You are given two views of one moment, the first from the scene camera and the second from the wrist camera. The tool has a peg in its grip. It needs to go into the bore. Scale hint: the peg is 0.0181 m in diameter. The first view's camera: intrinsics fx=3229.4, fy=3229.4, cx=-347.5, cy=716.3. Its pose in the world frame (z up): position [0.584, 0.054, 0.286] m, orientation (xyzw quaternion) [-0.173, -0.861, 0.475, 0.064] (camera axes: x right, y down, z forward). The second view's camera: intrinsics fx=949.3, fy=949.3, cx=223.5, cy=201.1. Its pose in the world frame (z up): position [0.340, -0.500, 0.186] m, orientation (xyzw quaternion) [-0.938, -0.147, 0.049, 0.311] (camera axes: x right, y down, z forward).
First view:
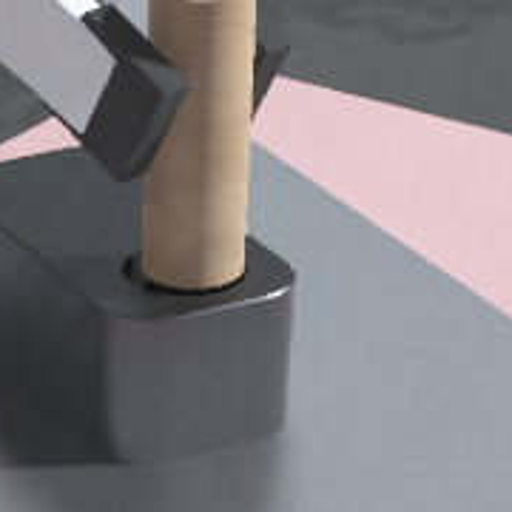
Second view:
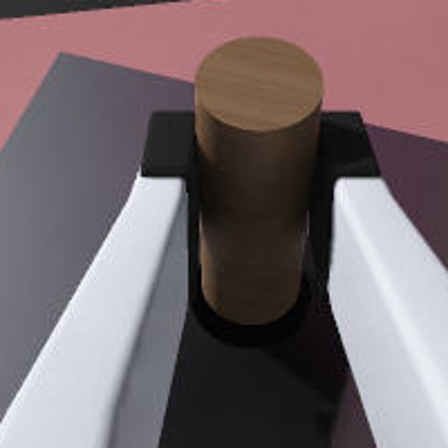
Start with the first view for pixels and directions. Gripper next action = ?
It's lined up and straight, so slide it straight in.
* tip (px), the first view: [192, 266]
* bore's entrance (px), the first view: [184, 269]
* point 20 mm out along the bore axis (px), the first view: [187, 165]
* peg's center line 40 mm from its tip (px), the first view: [200, 54]
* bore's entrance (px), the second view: [250, 294]
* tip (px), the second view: [250, 281]
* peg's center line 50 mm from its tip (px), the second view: [258, 96]
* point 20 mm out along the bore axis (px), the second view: [252, 233]
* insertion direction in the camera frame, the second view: [0.00, 0.60, 0.80]
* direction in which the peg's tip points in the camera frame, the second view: [0.00, 0.60, 0.80]
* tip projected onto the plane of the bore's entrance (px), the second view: [250, 285]
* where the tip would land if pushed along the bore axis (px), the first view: [192, 272]
